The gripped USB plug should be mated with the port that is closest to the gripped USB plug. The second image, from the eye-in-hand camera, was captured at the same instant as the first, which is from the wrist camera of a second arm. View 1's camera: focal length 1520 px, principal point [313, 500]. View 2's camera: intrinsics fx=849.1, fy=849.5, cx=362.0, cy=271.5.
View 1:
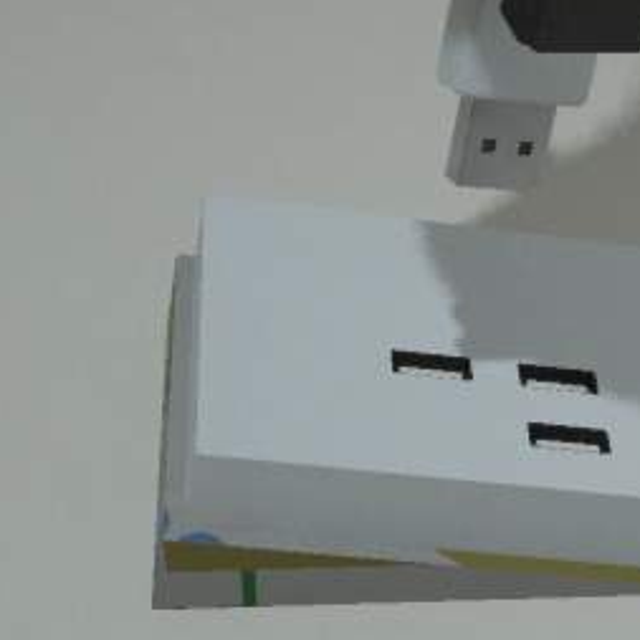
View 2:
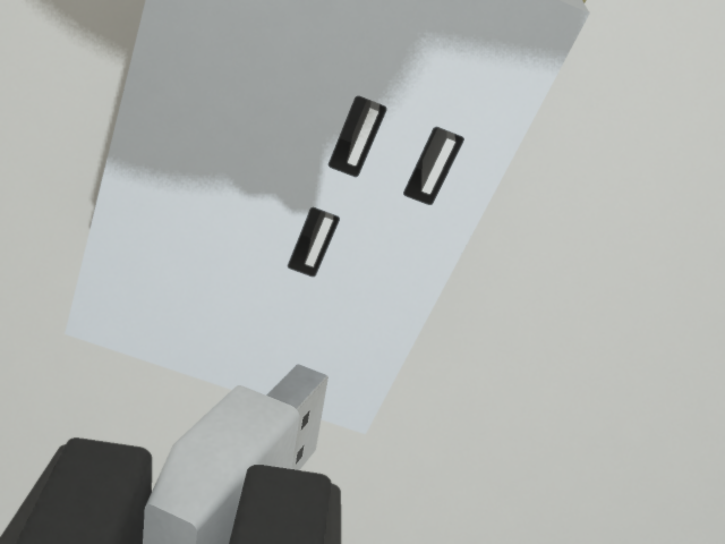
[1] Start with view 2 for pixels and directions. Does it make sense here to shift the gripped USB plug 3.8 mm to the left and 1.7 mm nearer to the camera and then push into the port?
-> No. Swing the gripped USB plug's back end 21° to the right and 4° further from the camera, pivoting on its tip. Twist it 13° clockwise, as seen from its back end. Then make that move, and slide it straight in.
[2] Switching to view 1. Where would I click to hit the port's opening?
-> [431, 365]
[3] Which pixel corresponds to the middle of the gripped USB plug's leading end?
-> [490, 184]
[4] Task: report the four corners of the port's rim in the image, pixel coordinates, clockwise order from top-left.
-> [390, 349], [470, 357], [473, 381], [392, 372]
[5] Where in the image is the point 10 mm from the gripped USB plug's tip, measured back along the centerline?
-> [507, 109]
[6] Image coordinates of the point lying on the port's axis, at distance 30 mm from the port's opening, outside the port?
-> [481, 209]
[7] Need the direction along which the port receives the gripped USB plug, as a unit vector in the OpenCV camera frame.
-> [-0.17, 0.65, 0.74]
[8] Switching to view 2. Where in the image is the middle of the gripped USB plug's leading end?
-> [307, 407]
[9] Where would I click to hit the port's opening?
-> [313, 243]
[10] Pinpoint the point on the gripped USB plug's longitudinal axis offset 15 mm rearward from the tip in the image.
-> [247, 474]
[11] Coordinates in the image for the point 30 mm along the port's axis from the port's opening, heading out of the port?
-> [287, 356]
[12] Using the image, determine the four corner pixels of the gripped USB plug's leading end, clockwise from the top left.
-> [297, 362], [329, 374], [316, 450], [285, 437]
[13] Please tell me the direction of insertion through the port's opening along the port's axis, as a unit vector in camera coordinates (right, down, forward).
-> [0.06, -0.53, 0.85]
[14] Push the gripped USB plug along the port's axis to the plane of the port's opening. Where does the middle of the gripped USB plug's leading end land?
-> [334, 256]
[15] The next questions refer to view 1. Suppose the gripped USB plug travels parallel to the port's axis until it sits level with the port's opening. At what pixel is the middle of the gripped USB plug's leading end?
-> [427, 383]
